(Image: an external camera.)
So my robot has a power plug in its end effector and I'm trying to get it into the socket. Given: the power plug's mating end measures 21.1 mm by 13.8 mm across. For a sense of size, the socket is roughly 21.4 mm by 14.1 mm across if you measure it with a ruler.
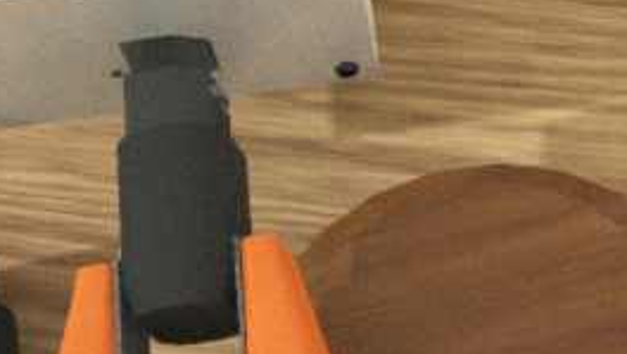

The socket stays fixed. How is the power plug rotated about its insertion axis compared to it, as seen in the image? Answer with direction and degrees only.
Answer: counterclockwise 5.4 degrees
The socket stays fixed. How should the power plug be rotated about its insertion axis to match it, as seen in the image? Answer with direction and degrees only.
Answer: clockwise 5.4 degrees
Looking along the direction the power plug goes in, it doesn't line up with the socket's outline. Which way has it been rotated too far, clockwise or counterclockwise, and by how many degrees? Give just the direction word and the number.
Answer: counterclockwise 5.4
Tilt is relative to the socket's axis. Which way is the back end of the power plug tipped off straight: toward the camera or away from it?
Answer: The back end is tipped away from the camera.
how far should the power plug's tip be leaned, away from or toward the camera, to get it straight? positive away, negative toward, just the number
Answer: +2.6°
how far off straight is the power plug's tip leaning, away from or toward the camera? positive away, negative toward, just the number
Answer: -2.6°
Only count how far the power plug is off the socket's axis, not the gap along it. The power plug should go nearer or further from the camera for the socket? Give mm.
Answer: Nearer, 2 mm.
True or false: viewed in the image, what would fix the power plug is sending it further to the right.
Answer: False
